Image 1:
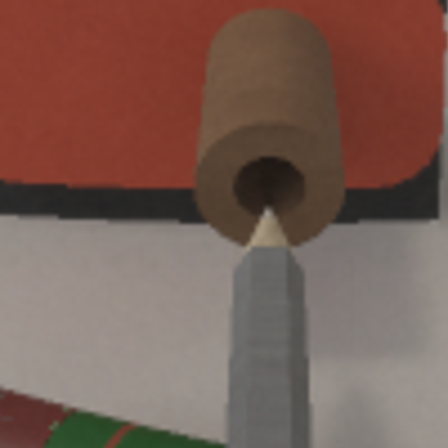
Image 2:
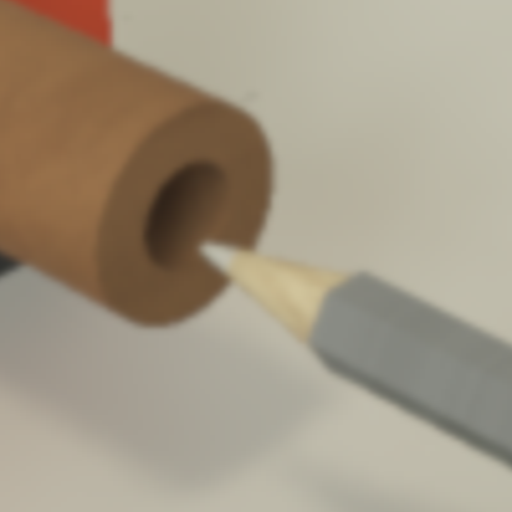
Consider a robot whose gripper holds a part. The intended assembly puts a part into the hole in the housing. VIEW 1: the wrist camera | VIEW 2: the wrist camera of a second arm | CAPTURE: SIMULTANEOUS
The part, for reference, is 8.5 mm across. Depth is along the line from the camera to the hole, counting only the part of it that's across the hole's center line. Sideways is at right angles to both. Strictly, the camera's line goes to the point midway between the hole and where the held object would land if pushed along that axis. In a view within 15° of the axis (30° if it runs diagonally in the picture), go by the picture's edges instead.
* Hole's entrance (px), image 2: [188, 215]
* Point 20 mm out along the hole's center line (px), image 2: [362, 304]
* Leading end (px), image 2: [205, 248]
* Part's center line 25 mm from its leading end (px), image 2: [428, 363]
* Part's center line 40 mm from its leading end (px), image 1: [268, 385]
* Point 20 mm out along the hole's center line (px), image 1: [269, 264]
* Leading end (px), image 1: [268, 209]
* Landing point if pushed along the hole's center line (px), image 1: [268, 202]

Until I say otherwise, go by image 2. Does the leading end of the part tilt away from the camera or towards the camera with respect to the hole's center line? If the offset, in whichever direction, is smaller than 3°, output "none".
none

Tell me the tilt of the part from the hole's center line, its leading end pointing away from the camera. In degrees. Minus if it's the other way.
0
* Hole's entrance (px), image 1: [269, 188]
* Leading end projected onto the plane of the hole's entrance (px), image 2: [188, 238]

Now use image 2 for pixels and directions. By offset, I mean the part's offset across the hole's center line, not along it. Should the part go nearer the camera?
Yes

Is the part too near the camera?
No
